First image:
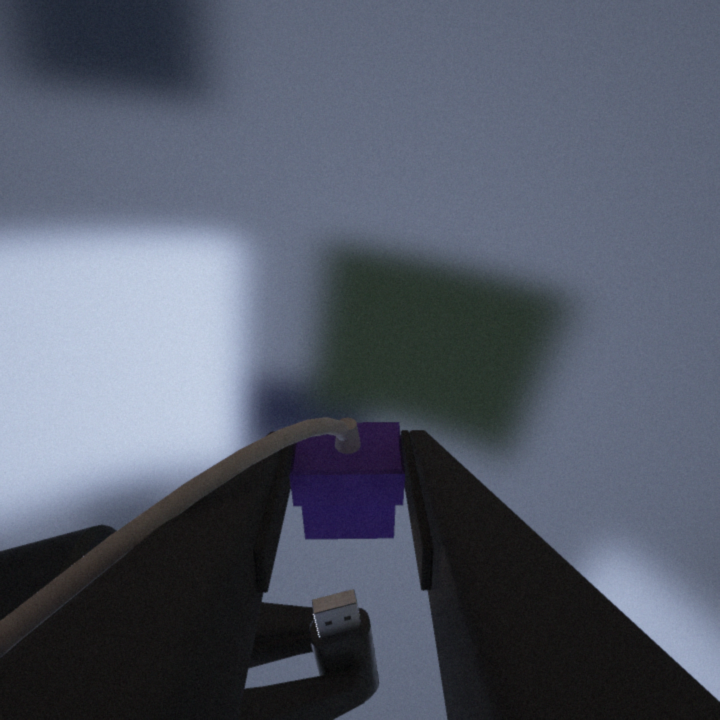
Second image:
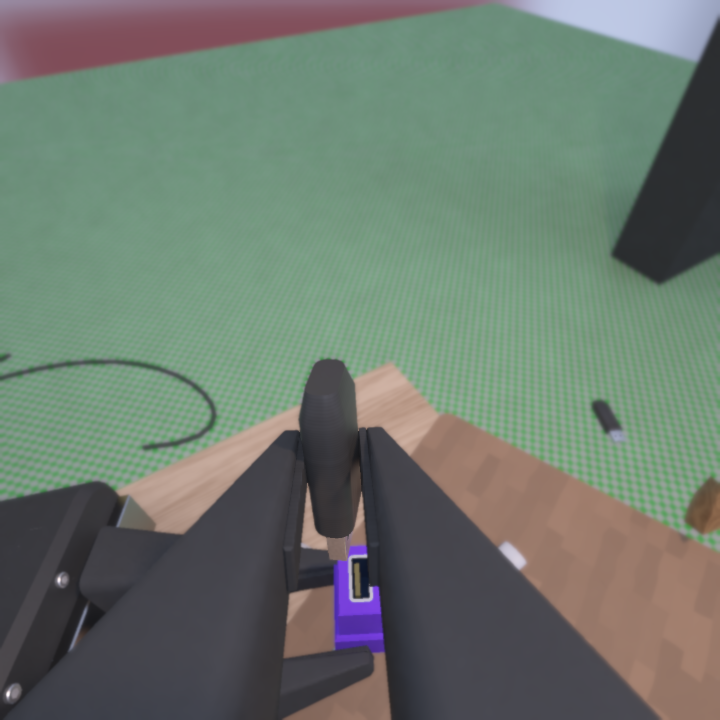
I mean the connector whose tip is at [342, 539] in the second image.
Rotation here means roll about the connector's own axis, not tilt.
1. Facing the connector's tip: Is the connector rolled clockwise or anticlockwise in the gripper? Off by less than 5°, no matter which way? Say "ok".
anticlockwise
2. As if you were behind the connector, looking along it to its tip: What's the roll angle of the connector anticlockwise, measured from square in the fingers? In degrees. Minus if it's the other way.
-12
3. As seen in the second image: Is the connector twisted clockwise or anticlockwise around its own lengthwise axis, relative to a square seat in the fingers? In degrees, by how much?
clockwise, 12°
